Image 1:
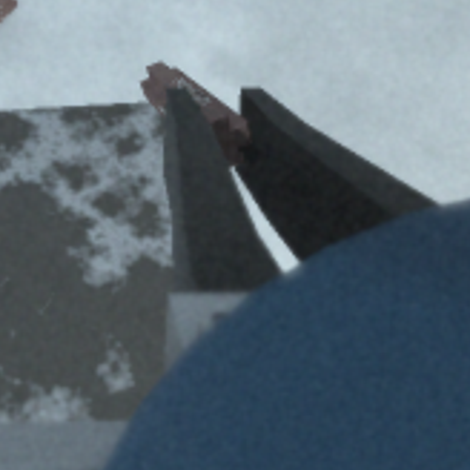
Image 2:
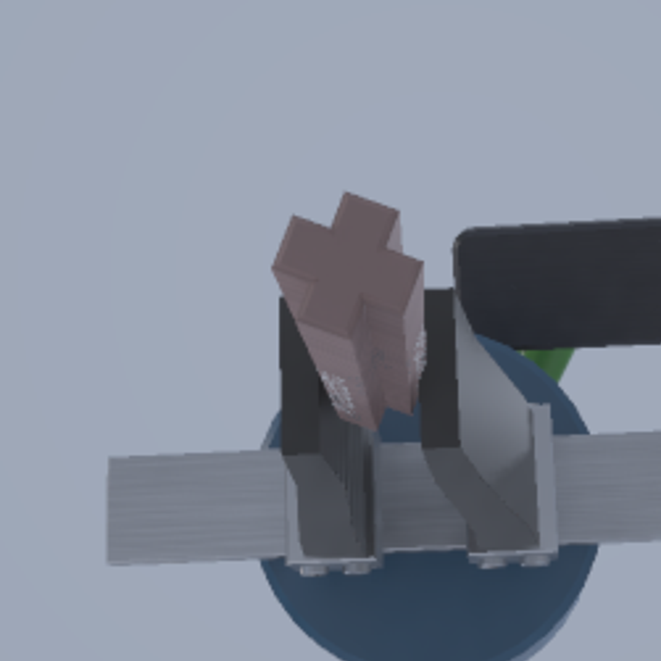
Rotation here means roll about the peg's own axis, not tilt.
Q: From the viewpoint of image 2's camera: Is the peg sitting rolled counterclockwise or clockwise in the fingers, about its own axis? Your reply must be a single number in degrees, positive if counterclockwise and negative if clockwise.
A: -22
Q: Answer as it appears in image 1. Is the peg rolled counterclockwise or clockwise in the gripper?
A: counterclockwise
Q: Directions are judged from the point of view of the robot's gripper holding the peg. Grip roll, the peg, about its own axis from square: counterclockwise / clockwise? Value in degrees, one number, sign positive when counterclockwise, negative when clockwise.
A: 22
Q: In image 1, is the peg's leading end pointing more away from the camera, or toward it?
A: away
